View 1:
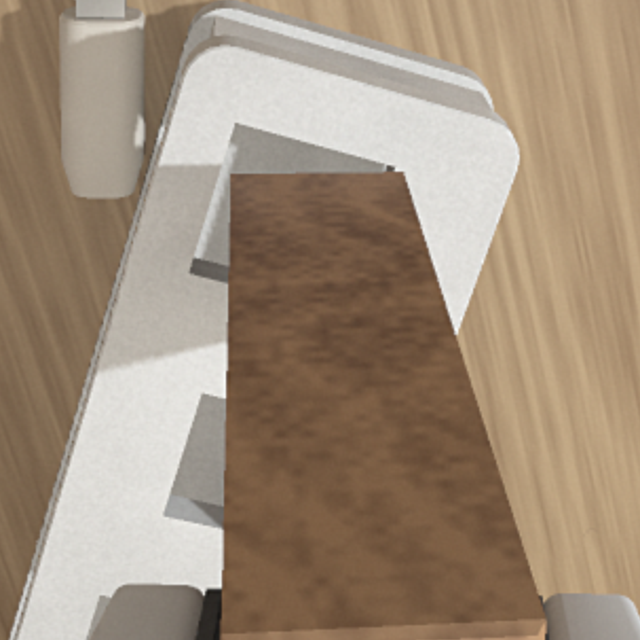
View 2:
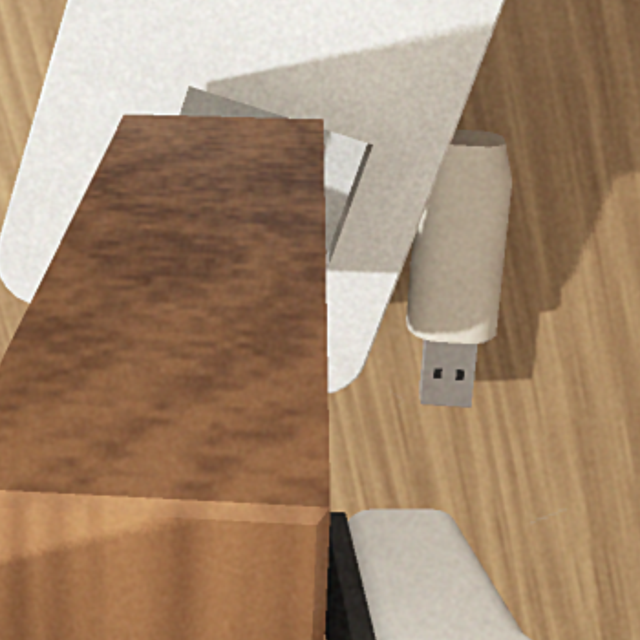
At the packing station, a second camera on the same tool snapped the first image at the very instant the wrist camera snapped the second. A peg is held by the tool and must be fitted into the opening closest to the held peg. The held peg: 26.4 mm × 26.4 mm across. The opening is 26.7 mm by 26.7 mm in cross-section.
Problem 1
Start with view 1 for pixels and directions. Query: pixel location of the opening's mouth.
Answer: (291, 220)

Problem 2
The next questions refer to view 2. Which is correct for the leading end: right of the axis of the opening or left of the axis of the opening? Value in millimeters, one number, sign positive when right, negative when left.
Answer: -3.8

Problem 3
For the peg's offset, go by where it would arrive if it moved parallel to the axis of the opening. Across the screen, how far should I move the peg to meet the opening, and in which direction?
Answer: 3.8 mm to the right

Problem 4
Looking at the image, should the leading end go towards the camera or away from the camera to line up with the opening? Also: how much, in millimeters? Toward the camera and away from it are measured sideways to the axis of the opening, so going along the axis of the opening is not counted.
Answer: away, 1.1 mm

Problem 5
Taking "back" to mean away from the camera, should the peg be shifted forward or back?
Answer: back

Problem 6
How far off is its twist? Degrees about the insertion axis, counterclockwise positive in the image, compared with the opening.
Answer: +16.7

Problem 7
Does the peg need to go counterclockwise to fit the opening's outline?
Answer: No

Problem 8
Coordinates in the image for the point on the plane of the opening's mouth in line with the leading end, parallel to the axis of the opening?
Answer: (225, 191)

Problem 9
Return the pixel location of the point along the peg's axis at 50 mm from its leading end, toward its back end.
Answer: (193, 353)

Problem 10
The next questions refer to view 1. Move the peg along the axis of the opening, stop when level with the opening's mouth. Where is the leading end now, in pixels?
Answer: (313, 229)

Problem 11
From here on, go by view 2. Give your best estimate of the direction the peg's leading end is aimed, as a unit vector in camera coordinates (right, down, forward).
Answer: [0.11, -0.31, 0.95]

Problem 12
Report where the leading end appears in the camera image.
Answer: (221, 209)

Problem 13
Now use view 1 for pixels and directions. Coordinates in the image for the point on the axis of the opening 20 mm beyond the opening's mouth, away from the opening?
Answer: (296, 272)

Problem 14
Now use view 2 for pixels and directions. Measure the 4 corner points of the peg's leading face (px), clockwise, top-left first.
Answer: (131, 118), (316, 124), (310, 298), (131, 291)

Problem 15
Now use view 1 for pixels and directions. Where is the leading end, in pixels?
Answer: (316, 250)

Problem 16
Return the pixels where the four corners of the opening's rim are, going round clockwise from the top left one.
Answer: (235, 122), (395, 166), (345, 313), (188, 273)

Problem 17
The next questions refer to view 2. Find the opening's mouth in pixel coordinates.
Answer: (250, 202)

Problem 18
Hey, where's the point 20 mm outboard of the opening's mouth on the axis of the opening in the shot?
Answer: (244, 249)

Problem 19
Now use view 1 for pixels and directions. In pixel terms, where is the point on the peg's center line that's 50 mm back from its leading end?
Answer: (337, 415)

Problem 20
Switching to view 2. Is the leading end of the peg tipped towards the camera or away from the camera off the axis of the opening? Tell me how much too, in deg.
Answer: 0.0 degrees

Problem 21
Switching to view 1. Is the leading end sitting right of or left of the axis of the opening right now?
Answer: right

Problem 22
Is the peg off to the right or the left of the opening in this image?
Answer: The right

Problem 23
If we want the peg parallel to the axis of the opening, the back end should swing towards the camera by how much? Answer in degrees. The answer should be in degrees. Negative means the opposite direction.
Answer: 0.0
